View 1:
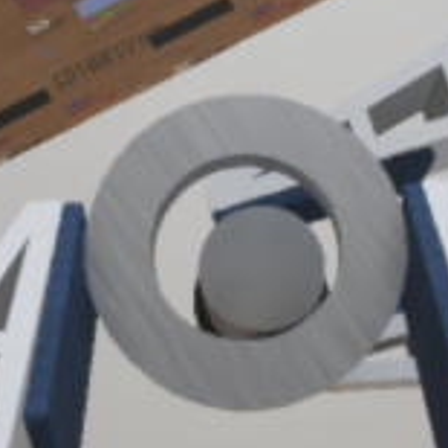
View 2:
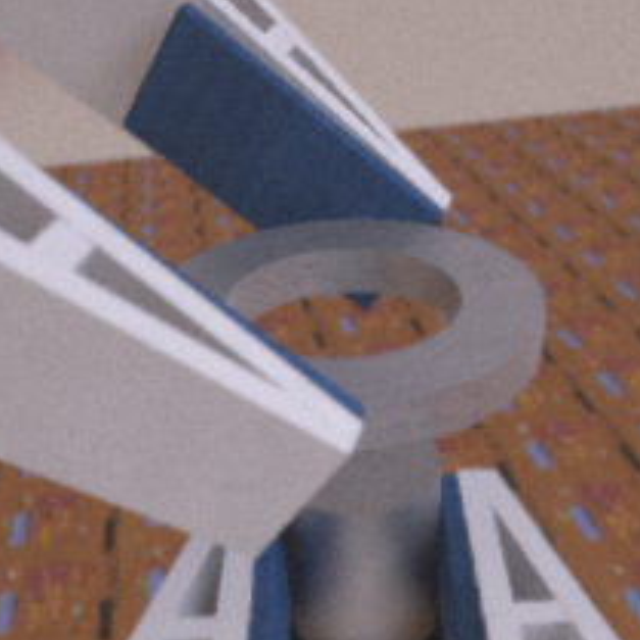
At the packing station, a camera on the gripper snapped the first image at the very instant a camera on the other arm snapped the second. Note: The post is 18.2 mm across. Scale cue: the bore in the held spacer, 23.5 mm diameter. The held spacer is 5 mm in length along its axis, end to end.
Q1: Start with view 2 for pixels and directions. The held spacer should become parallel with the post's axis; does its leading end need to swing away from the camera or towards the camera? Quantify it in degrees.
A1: 0°
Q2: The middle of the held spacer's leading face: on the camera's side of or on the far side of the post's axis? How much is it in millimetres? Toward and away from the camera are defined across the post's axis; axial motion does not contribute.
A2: 2.4 mm to the far side
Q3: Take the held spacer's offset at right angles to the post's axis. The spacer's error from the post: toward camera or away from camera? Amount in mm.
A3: Away from camera, 2.4 mm.
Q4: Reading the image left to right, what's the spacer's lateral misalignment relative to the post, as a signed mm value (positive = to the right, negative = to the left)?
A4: -0.9 mm
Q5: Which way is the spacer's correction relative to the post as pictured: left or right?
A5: Right
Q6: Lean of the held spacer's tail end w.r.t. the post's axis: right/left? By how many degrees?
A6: 0°
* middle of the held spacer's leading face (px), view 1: [246, 255]
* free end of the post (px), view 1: [262, 267]
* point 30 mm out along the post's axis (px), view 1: [263, 204]
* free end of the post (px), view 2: [358, 462]
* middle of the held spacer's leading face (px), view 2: [345, 343]
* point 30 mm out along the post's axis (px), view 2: [347, 187]
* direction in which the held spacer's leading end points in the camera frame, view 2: [0.03, 0.74, 0.67]
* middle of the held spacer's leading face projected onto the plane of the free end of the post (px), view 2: [350, 450]
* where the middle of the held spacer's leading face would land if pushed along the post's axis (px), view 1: [247, 278]
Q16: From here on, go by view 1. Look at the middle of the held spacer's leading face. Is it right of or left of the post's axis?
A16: left
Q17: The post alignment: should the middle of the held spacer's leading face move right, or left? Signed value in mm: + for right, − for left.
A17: 2.1
